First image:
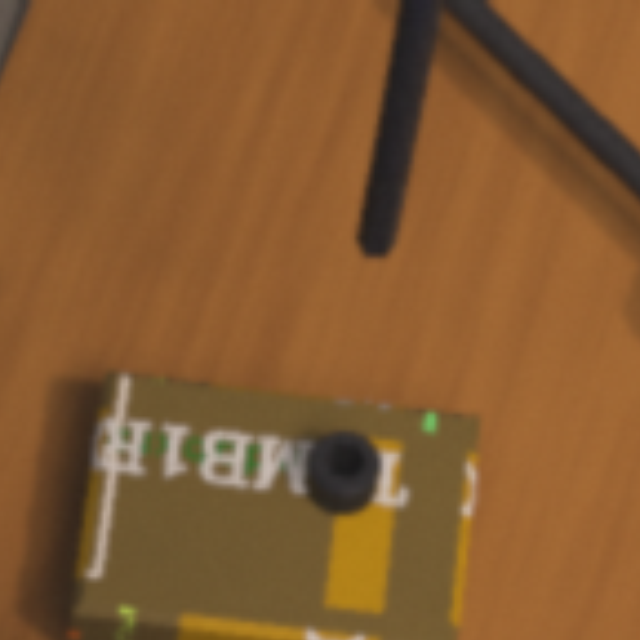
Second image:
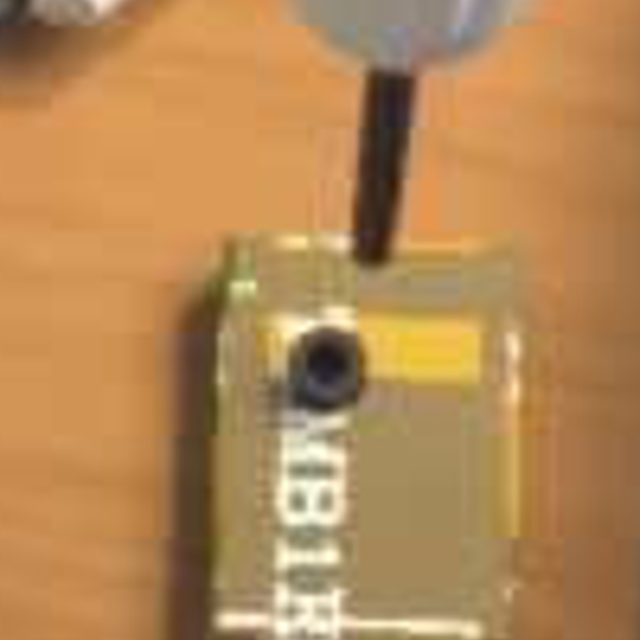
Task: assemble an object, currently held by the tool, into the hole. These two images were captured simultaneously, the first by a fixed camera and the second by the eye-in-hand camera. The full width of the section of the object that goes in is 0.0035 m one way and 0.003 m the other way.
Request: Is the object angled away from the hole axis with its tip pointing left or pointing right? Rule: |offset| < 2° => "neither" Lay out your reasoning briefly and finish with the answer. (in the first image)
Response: Tip at (375, 244)
30 mm back along its center line: (416, 29)
If it were straight, that would be at (416, 29)
The difference has a component of 0.0 px left
At about 12.78 px/mm, that's 0.0 / 12.78 = 0.0 mm
Its top leans asin(0.0 / 30) = 0° that way
Final answer: neither

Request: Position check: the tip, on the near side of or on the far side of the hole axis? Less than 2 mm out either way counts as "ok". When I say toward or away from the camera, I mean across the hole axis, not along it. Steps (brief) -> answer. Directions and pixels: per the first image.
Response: The first image: tip at (375, 244), hole at (345, 460)
The second image: tip at (371, 251), hole at (328, 362)
Let g be the gap along the axis, d the offset away from the first image's camera, and s the offset to the right in the first image
s ≈ -1.0 mm
In the first image it looks 18.3 mm out along the axis: 0.52 g + 0.86 d = 18.3
In the second image it looks 2.6 mm across the axis (right is positive): -1.0 d + 0.01 s = 2.6
Solving: g = 39.5 mm, d = -2.6 mm
Final answer: near side

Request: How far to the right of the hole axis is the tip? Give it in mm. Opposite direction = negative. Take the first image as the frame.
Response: -1.0

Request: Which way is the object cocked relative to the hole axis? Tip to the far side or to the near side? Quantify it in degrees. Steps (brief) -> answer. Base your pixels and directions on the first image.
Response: If it were straight, the object would be seen about 34° from end-on
It's seen about 34° from end-on
Its top leans 34 - 34 = 0°
Final answer: 0°

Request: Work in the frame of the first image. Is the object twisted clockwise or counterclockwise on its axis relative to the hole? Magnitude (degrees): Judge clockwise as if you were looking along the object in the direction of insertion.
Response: Hard to tell from this view: probably between 10° clockwise and 23° counterclockwise. A closer look or another angle would help.

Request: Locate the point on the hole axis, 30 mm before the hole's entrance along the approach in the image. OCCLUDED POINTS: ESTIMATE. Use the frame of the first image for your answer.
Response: (380, 284)

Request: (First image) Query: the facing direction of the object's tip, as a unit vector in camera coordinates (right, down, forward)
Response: [0.00, 0.37, 0.93]

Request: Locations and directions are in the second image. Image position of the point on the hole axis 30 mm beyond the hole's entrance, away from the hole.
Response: (336, 269)

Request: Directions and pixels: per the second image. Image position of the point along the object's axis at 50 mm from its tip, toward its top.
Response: (397, 29)

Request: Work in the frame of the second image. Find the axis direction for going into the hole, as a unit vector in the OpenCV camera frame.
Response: [0.00, 0.38, 0.92]

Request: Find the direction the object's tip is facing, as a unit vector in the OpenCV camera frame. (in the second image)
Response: [0.00, 0.38, 0.92]

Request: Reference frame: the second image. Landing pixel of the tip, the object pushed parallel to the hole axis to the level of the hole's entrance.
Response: (356, 377)

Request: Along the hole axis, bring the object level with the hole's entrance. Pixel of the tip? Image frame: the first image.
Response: (330, 481)
